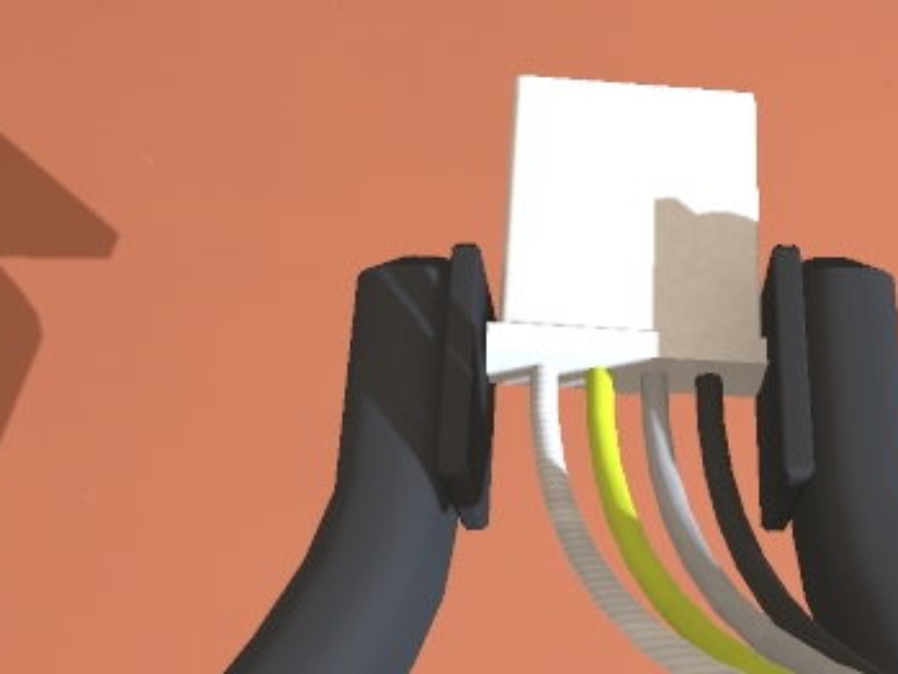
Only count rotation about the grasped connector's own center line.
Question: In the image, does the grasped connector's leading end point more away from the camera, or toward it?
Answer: away
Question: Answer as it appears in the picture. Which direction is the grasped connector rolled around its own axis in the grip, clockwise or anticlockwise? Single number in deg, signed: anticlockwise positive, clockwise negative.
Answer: -6.0
